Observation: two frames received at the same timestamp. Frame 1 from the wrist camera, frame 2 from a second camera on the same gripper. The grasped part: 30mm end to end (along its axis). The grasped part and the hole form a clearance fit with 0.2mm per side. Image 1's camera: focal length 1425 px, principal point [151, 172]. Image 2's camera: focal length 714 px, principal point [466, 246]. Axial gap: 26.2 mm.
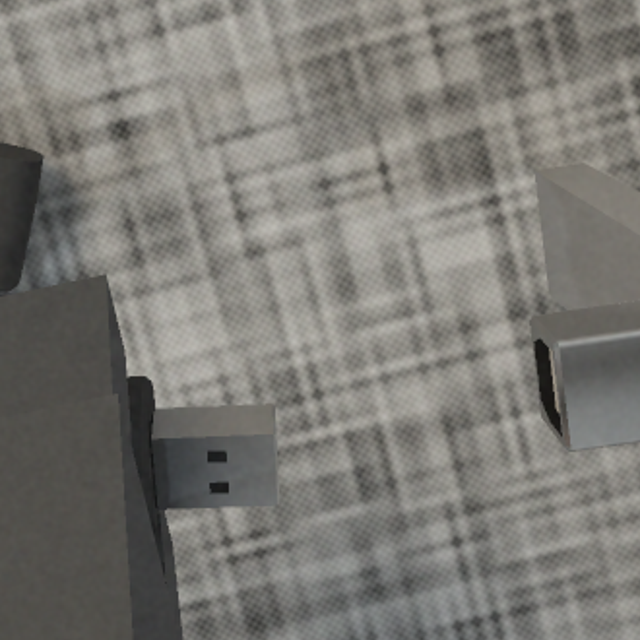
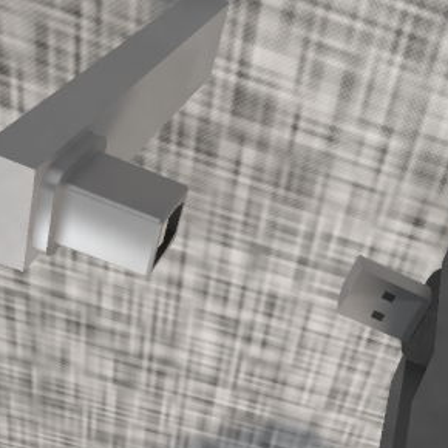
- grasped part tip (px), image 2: [349, 279]
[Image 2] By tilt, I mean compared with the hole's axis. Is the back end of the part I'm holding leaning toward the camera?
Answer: No.
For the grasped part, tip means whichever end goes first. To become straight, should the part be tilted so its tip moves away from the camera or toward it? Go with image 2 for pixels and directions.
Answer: It should be tilted so its tip moves away from the camera.
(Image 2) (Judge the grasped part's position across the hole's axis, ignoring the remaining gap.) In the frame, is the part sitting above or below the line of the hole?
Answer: Above
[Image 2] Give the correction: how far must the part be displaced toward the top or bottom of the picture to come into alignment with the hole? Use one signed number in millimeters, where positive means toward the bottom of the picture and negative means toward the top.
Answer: +3.1 mm
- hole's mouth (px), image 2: [169, 231]
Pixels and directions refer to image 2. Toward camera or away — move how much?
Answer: 1.2 mm away from the camera.
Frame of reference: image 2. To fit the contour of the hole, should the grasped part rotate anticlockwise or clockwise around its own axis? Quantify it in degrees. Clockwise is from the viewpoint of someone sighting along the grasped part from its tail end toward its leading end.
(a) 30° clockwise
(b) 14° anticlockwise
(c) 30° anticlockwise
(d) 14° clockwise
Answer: b
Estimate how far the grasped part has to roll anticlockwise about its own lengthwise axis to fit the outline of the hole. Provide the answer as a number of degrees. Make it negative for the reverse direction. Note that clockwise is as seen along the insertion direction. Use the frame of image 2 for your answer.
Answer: 14
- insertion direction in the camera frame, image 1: [0.99, -0.15, -0.05]
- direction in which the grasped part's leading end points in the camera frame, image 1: [1.00, -0.05, -0.08]
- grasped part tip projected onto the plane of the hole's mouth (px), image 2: [176, 211]
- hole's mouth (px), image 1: [547, 382]
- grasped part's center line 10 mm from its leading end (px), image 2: [408, 306]
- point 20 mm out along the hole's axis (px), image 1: [337, 412]
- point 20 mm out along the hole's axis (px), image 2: [301, 283]
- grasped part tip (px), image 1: [277, 448]
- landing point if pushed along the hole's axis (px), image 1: [547, 409]
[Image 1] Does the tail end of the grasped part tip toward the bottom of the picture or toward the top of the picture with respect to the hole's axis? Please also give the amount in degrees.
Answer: up, 6°
